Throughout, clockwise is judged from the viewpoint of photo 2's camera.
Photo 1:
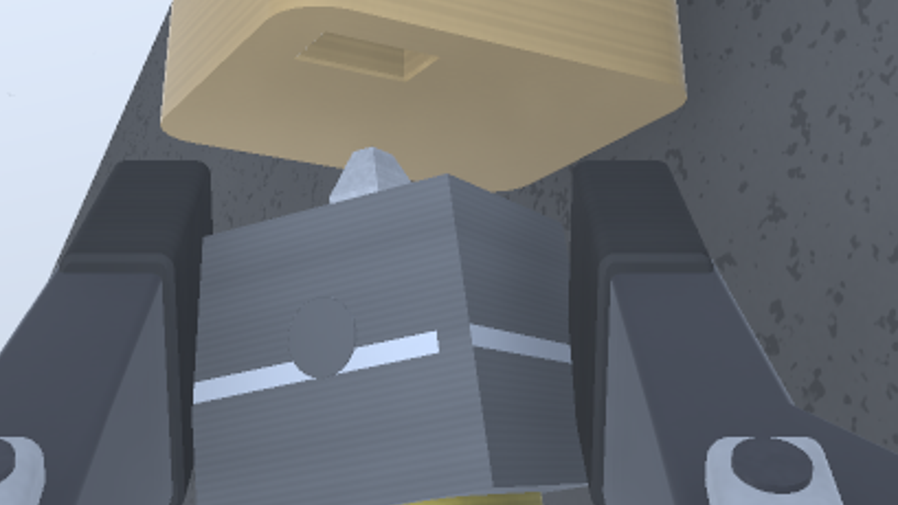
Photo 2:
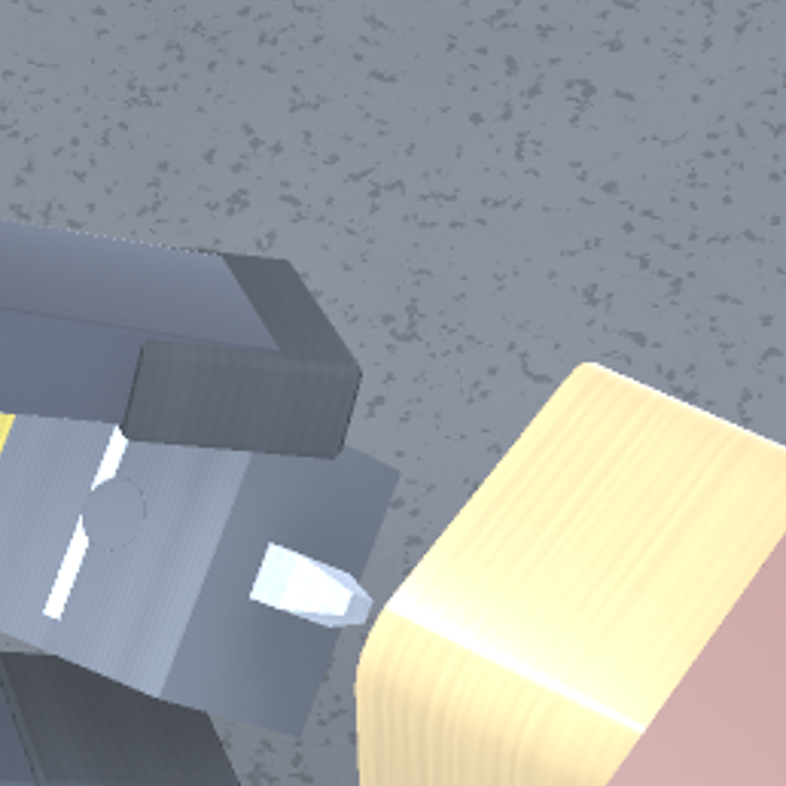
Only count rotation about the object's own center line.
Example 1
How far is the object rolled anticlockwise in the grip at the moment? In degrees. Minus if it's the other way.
-26
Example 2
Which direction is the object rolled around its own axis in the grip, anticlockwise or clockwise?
clockwise
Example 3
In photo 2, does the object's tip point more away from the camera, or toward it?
toward
